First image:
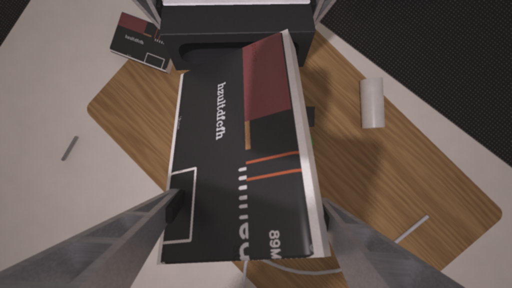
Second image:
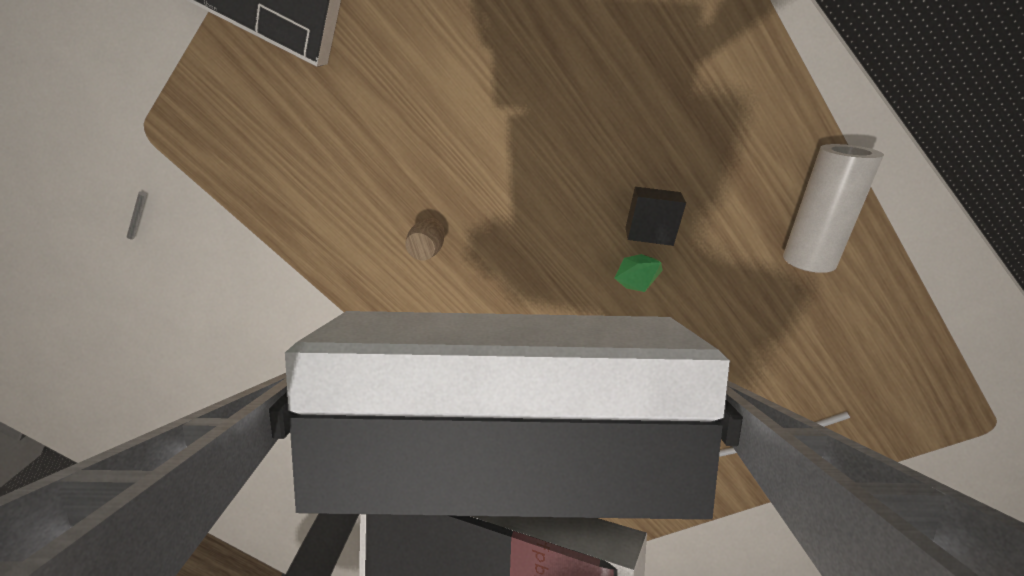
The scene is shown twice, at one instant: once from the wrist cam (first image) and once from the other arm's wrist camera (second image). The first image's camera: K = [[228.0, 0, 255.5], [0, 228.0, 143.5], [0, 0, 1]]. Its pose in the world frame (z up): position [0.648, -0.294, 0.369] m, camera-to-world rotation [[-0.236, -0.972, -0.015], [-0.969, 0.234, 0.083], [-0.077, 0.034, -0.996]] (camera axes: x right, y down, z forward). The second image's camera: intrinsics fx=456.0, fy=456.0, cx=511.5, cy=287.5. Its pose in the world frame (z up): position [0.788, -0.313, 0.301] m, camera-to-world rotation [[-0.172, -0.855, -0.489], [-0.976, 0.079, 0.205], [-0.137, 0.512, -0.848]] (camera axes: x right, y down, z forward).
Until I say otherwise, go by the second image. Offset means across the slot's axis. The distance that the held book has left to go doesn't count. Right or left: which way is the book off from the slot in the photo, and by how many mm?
Left, 3.5 mm
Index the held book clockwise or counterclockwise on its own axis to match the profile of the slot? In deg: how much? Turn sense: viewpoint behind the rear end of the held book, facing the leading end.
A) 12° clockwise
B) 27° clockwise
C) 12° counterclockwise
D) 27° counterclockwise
B
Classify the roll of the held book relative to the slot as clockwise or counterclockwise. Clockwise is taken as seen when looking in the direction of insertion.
counterclockwise
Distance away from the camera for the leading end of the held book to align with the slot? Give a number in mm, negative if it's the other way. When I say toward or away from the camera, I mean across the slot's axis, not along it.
+0.2
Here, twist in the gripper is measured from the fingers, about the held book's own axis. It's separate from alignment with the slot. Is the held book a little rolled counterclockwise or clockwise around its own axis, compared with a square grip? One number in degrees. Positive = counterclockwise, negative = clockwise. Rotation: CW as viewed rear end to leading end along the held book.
+28
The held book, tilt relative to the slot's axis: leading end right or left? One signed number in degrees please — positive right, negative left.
+1
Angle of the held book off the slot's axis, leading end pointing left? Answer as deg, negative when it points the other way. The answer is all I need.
-1
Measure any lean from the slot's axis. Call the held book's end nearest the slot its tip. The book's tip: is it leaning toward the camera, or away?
away
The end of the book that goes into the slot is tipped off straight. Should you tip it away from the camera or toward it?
toward
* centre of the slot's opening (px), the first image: (239, 52)
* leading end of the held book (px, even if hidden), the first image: (234, 62)
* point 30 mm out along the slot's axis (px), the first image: (242, 97)
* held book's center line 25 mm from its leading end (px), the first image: (234, 97)
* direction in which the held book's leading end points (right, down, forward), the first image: [-0.05, -0.90, 0.44]
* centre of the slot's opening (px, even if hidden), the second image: (505, 475)
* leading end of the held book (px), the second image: (489, 503)
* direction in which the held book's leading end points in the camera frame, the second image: [0.04, -1.00, -0.06]
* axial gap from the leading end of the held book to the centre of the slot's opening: 7.1 mm
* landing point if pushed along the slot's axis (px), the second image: (490, 475)
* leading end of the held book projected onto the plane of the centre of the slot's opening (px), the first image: (233, 52)
